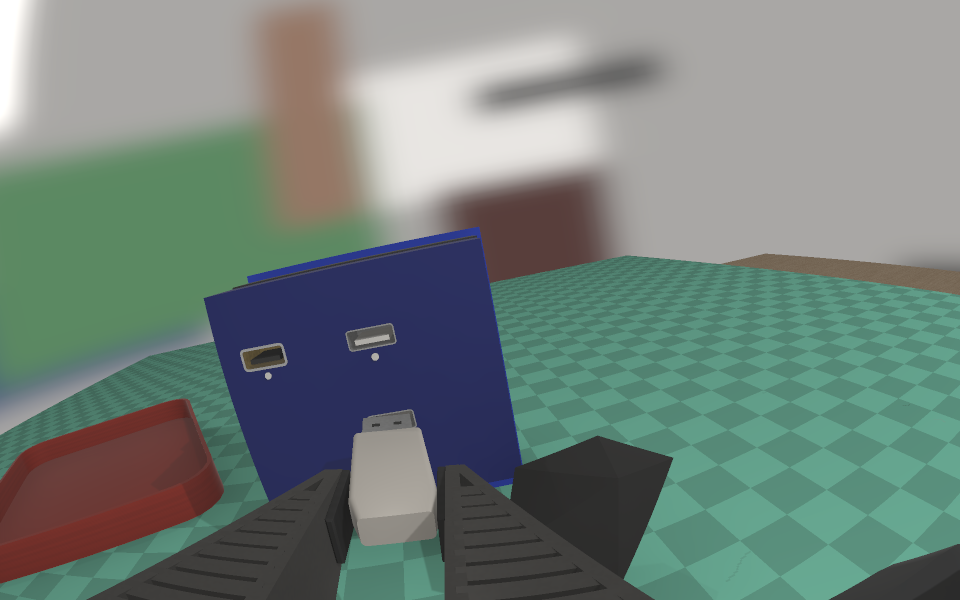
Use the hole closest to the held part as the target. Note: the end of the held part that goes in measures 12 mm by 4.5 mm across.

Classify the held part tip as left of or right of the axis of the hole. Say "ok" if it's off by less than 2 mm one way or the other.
ok

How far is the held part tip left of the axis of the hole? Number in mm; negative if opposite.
1.2

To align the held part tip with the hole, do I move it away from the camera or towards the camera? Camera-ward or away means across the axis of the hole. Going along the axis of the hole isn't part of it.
away

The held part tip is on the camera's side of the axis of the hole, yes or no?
yes

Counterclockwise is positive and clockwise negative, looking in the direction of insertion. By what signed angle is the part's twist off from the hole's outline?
-8°

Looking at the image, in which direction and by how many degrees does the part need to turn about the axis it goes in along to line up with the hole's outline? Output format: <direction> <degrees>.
counterclockwise 8

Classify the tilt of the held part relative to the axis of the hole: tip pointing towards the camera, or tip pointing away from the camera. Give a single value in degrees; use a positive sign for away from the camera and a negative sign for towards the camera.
4

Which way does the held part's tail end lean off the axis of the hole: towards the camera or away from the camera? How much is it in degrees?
4° towards

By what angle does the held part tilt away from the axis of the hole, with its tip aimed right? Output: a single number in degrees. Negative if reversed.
-8
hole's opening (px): (392, 422)
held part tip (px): (387, 423)
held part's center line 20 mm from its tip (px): (390, 458)
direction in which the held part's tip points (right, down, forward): [-0.22, -0.12, 0.97]
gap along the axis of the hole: 10.6 mm
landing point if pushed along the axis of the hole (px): (391, 408)
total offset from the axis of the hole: 4.1 mm
